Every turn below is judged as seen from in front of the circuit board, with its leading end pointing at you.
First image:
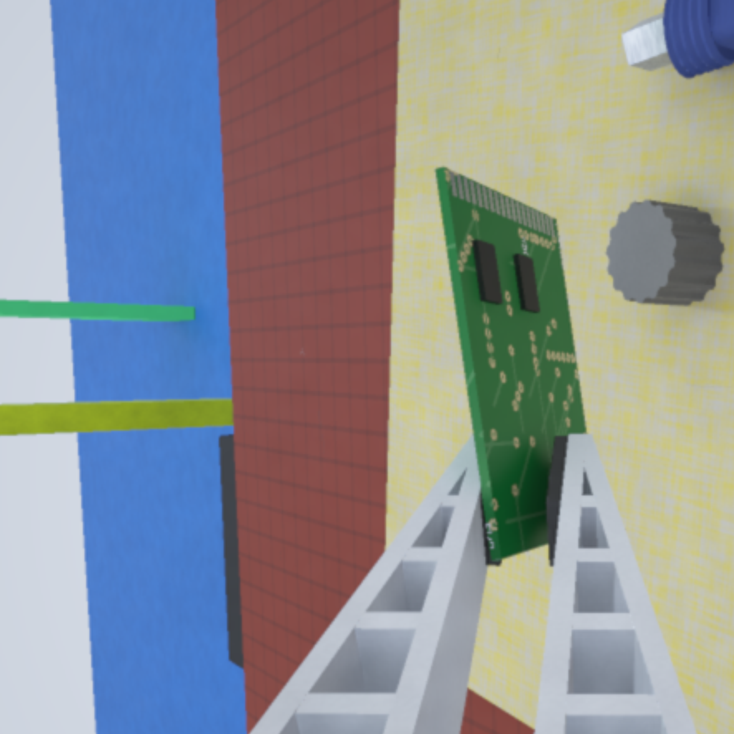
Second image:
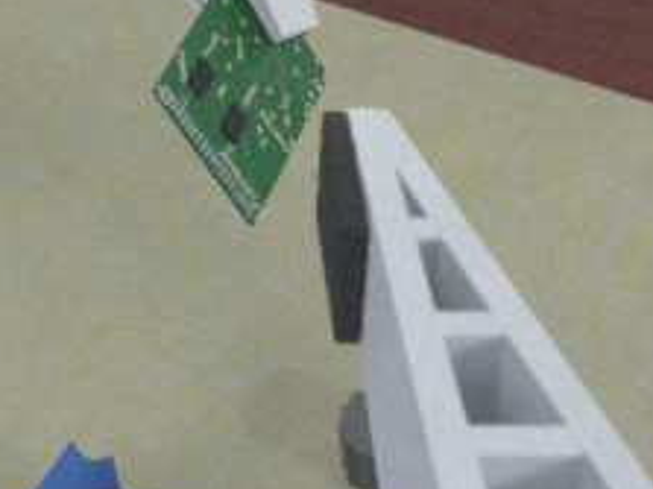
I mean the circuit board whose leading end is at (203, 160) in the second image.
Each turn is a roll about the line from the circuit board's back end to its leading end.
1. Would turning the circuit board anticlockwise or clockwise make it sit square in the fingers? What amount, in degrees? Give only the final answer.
Anticlockwise, 20°
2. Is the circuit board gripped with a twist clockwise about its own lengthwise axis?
Yes
